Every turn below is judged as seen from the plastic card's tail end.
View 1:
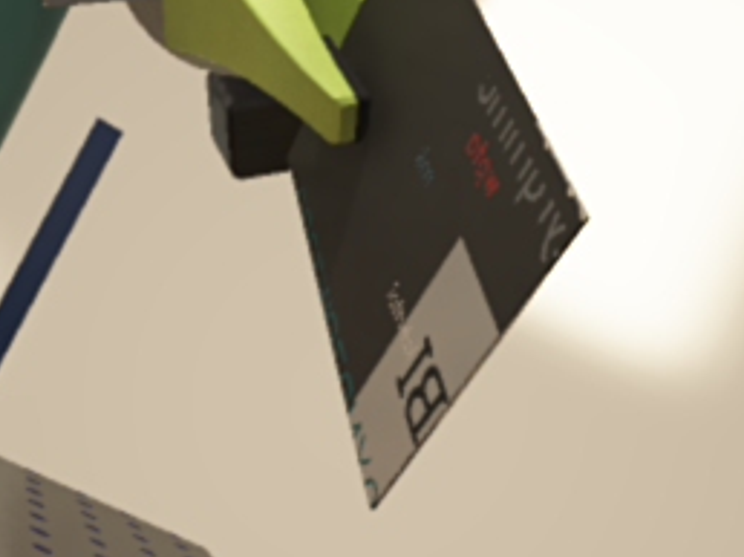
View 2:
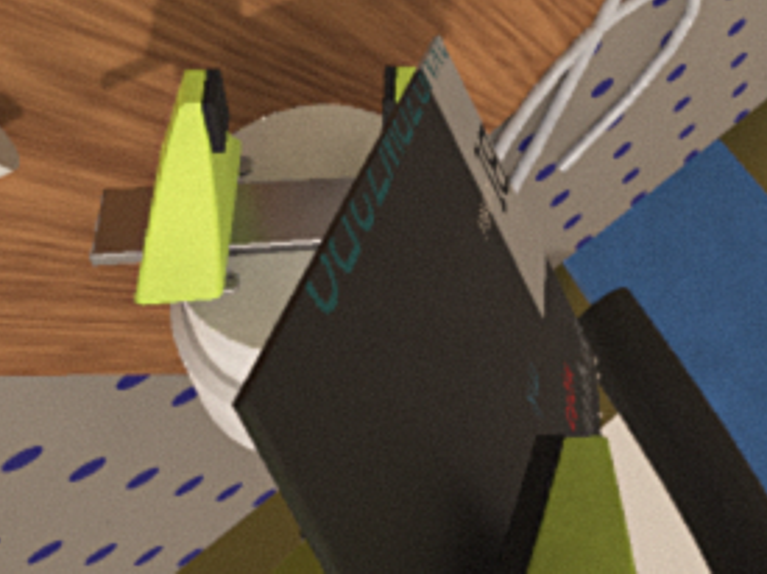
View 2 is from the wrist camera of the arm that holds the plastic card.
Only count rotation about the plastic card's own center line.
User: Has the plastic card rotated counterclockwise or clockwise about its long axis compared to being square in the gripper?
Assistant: counterclockwise
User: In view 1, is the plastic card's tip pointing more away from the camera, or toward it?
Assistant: toward
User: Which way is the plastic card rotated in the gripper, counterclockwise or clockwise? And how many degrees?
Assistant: 21° counterclockwise
